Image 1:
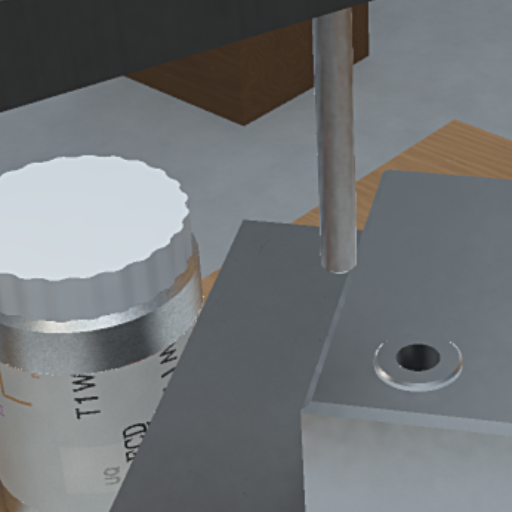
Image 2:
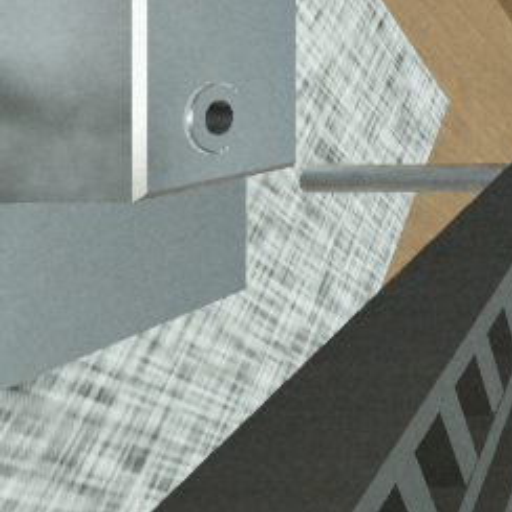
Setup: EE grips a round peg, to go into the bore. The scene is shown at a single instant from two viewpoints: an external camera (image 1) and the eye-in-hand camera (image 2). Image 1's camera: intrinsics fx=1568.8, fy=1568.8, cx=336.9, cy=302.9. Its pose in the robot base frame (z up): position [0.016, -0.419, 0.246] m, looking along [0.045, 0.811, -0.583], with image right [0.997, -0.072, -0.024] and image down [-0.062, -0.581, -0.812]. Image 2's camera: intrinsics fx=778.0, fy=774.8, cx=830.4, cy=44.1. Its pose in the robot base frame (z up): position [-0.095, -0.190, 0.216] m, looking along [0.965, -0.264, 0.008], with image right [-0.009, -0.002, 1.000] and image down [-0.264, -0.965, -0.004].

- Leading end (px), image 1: (339,266)
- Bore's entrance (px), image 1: (418,357)
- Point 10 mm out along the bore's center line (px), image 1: (418,301)
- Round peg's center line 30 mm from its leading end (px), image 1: (333,64)
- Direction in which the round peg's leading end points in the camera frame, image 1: [0.02, 0.81, 0.58]
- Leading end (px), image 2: (304,178)
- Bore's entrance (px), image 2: (219,117)
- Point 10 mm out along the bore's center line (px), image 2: (275,117)
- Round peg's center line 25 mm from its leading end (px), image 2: (453,177)
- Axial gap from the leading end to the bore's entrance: 21.4 mm
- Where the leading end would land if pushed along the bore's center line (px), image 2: (176,179)
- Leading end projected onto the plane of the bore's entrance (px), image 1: (342,391)

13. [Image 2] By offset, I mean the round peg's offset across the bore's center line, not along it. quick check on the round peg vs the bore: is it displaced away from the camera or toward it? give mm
toward the camera, 8.0 mm

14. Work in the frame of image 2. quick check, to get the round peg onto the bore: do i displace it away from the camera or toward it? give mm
away from the camera, 8.0 mm

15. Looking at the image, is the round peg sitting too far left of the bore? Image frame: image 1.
Yes
